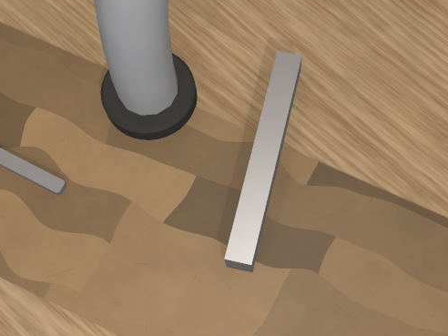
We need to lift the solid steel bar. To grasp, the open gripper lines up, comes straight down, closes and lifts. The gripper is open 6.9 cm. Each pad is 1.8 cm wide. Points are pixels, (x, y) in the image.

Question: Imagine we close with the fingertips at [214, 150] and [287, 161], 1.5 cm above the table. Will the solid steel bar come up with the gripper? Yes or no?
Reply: Yes
